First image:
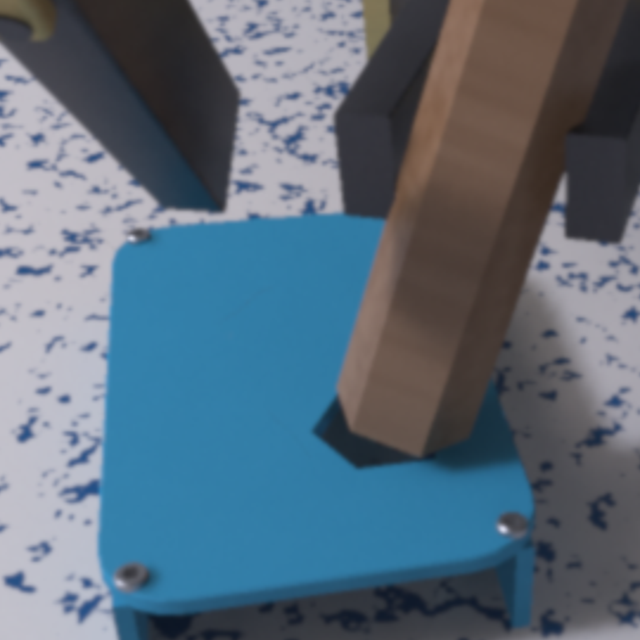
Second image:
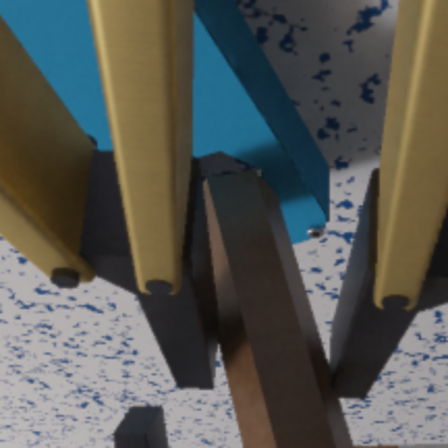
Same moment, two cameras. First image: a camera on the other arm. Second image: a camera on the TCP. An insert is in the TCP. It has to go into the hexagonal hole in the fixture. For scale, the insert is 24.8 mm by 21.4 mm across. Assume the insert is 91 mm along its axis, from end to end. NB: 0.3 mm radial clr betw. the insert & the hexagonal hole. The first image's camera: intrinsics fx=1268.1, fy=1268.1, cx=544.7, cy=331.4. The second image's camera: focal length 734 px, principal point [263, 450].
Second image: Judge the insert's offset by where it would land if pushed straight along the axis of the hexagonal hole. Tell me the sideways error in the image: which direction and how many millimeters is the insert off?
Right, 3.7 mm
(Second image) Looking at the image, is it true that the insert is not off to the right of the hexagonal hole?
No
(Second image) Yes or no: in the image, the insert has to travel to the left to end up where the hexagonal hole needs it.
Yes
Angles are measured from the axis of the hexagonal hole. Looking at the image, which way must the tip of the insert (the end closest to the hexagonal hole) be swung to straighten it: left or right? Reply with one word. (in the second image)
right
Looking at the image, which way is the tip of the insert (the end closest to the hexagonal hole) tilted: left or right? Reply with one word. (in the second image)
left
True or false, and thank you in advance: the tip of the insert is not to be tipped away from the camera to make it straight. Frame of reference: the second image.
True
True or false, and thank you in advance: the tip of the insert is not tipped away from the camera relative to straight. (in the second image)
False
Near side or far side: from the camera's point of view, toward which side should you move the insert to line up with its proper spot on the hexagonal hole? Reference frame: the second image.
Near side
